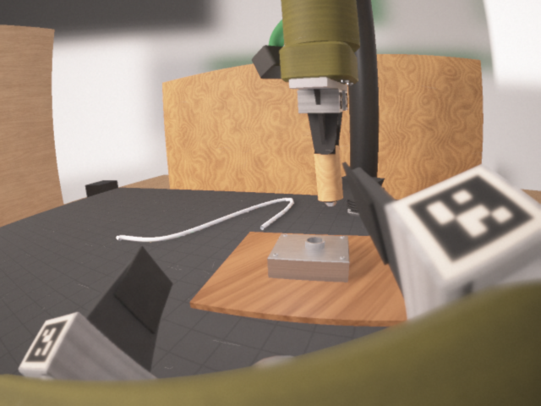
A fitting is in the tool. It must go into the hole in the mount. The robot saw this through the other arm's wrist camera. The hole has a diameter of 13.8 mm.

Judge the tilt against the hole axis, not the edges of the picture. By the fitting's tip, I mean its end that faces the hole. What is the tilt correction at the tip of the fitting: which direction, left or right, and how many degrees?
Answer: Left, 5°
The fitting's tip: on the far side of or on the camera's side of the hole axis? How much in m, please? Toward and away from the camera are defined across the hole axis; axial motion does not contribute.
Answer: Unclear from this view: somewhere between 0.000 m and 0.010 m to the far side. A closer look or another angle would help.
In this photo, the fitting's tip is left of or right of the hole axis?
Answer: right
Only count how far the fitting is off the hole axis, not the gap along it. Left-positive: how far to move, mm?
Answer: 13 mm
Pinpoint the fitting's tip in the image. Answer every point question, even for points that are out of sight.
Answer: [331, 205]
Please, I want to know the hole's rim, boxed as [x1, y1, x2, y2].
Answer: [306, 237, 323, 243]
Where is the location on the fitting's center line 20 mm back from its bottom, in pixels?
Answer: [329, 181]
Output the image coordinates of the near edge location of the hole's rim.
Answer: [314, 243]
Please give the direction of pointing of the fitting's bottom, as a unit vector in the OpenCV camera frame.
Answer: [0.12, 0.97, 0.21]
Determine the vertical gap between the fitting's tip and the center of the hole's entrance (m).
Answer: 0.030 m
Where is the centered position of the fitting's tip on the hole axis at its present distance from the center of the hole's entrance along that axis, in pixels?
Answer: [315, 206]
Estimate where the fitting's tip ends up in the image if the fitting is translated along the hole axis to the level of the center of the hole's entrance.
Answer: [330, 238]
